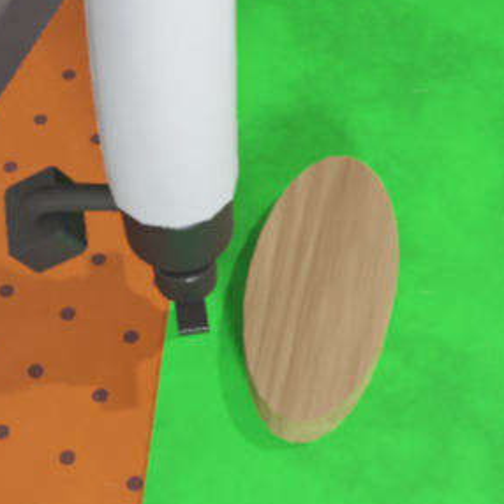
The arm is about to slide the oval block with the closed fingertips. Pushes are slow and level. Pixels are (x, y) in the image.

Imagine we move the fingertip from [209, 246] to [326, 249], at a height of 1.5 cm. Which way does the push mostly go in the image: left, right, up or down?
right

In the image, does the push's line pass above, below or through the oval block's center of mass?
Above it

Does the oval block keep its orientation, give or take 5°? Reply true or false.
false
